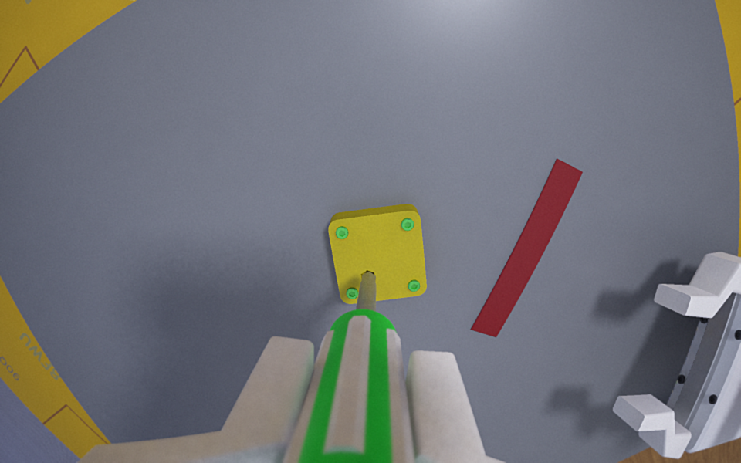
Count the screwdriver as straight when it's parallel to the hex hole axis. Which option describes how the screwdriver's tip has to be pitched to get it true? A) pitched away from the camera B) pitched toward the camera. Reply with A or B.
B
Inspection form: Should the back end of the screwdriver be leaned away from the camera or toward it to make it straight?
The back end should be leaned 11° away from the camera.
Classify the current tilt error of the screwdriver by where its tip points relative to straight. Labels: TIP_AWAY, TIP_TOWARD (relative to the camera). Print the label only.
TIP_AWAY
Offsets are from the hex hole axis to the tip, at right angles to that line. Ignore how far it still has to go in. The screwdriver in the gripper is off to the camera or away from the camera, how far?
To the camera, 8 mm.
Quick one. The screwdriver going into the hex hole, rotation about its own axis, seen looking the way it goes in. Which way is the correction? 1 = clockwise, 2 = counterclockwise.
2
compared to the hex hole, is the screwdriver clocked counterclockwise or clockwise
clockwise
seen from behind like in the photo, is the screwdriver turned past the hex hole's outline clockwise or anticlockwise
clockwise
